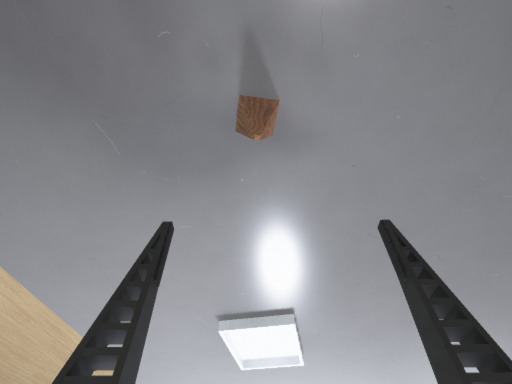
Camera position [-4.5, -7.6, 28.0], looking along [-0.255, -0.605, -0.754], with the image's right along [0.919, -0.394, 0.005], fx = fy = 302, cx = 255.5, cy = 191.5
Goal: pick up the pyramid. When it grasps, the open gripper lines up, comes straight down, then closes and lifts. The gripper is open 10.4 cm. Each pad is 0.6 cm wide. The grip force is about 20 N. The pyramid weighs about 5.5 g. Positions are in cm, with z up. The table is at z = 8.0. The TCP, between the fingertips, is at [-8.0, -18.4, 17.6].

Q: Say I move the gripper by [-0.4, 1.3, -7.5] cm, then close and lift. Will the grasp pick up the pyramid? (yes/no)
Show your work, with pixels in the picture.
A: Open fingertips: [179, 131] and [333, 130]
Their height above the table: 2.0 cm
Way in: clear.
The fingers overlap it by 1.0 cm from their tips.
Width at the pads: 1.2 cm
Once gripped, the pads press on it about 25° from head-on.
Weight: about 5.5 g
Center of mass: [256, 121], 0.0 cm horizontally from the middle of where it's gripped
The pads can hold that.
Answer: yes

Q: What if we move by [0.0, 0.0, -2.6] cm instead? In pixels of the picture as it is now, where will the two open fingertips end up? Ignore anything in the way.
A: [181, 191] and [363, 189]

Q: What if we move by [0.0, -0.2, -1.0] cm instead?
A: [179, 213] and [373, 212]

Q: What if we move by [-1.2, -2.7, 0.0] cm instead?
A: [182, 261] and [364, 259]

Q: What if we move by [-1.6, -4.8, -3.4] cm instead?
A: [201, 238] and [349, 237]
